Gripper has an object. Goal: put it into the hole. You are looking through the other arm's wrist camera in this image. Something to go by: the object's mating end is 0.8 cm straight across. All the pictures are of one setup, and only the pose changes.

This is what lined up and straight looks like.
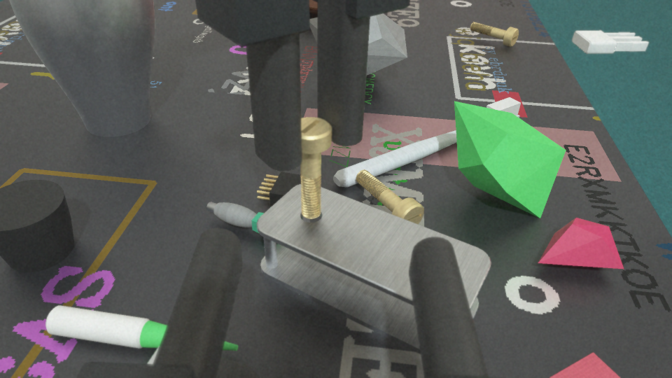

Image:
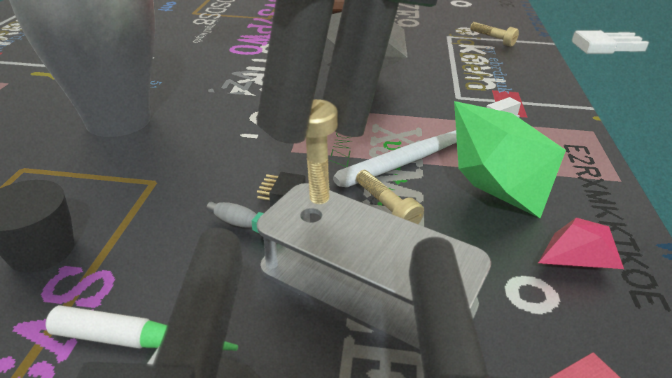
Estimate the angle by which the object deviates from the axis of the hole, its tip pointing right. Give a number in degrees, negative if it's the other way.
3

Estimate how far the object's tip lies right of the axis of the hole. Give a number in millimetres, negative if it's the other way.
3.4

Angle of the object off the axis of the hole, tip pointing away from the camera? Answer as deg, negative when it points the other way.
2

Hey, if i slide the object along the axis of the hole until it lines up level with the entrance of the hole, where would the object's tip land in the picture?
[319, 215]

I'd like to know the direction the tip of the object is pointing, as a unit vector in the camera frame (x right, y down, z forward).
[0.02, 0.77, 0.63]

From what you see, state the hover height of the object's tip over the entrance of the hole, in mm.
9.1

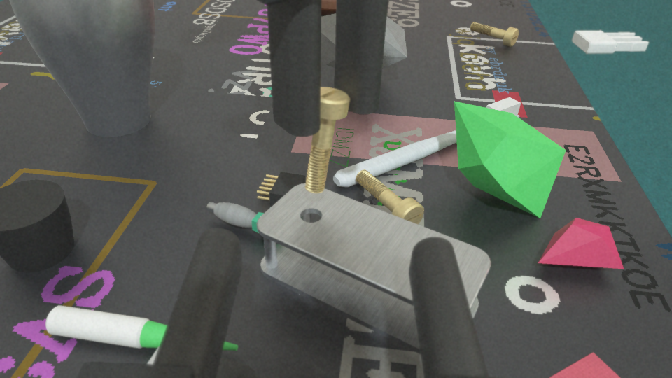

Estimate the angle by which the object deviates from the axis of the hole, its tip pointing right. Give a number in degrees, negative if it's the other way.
-8

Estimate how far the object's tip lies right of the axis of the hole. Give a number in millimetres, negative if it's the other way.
1.4

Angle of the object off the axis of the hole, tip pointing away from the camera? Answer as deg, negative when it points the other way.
-6

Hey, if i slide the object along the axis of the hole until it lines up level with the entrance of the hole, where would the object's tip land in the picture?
[314, 208]

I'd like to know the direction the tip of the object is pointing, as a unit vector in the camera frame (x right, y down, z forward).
[-0.16, 0.85, 0.51]

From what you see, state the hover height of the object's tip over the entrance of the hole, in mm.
10.3

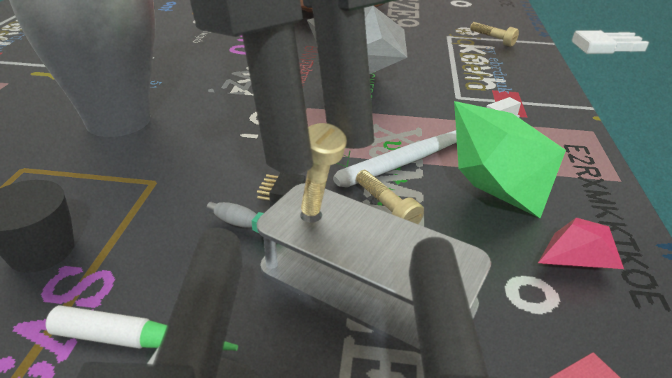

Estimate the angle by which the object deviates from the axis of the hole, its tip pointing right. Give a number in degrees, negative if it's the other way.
-8

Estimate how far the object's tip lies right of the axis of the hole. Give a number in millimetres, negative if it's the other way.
-0.3

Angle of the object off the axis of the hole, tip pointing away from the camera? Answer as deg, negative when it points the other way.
11

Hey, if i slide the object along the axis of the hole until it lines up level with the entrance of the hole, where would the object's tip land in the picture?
[310, 212]

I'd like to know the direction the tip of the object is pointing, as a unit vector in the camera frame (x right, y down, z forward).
[-0.17, 0.66, 0.74]

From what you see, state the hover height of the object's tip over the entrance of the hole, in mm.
2.1

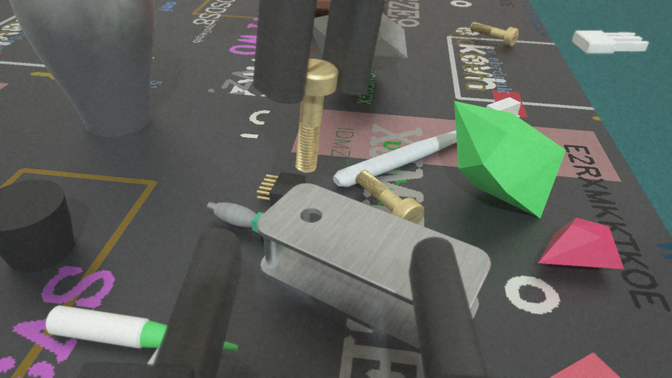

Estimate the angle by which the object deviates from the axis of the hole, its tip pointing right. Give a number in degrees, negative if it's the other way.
-5

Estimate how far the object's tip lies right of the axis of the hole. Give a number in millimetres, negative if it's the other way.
-1.9

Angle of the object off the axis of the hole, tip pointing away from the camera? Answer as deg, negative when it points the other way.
0

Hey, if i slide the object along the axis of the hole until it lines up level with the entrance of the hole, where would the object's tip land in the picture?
[306, 214]

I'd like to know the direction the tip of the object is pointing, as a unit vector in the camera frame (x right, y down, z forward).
[-0.12, 0.79, 0.60]

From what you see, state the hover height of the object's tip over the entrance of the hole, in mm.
23.7

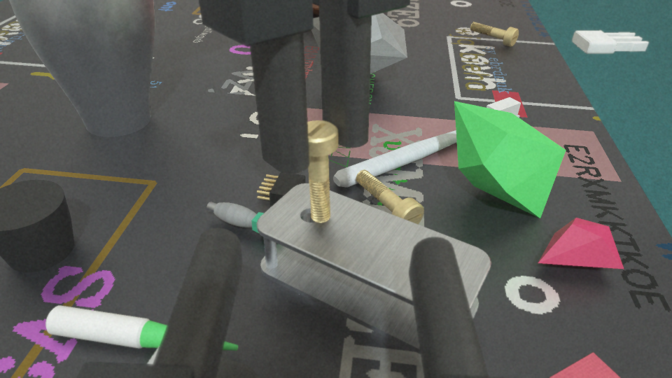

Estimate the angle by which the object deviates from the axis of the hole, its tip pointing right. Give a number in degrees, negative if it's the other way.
3

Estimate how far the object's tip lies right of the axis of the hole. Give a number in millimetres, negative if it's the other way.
3.9

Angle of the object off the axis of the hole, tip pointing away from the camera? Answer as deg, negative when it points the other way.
-1

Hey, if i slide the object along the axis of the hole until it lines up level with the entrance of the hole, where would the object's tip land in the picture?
[320, 217]

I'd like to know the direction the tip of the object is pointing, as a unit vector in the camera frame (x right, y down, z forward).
[0.02, 0.81, 0.59]

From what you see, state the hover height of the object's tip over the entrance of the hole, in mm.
0.3

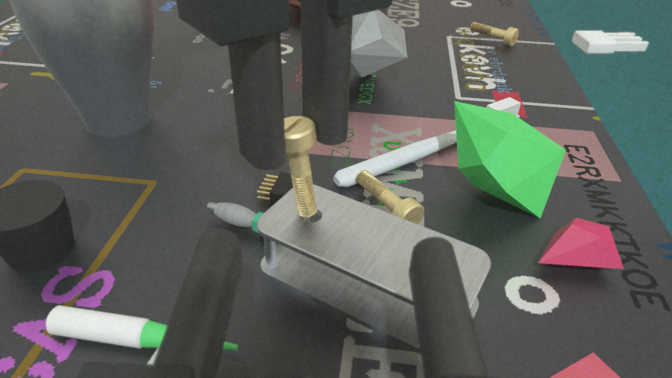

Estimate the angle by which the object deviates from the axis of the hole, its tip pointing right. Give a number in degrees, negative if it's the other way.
7

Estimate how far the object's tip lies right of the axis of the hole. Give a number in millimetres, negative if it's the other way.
-1.6

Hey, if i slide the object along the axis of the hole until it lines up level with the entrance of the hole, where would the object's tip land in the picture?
[307, 214]

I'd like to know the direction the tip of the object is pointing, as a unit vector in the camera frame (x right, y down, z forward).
[0.09, 0.79, 0.61]

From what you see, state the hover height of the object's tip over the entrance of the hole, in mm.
1.5

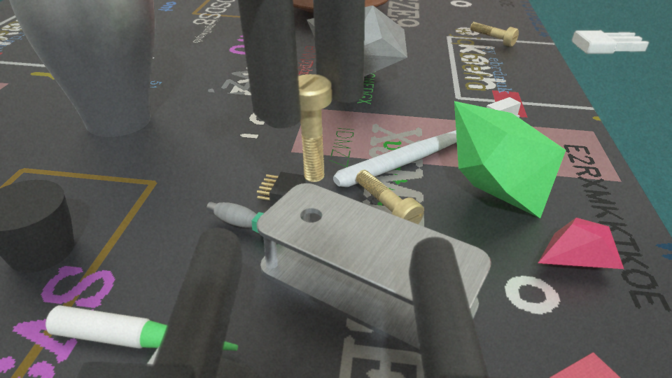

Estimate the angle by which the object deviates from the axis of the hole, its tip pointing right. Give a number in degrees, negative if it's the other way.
2

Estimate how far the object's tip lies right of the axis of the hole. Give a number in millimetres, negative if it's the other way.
1.4

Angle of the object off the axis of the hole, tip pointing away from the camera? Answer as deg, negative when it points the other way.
1

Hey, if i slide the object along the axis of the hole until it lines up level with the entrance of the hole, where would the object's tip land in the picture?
[314, 207]

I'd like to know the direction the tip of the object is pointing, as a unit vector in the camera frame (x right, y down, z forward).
[0.02, 0.78, 0.62]

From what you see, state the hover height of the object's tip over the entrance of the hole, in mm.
16.1
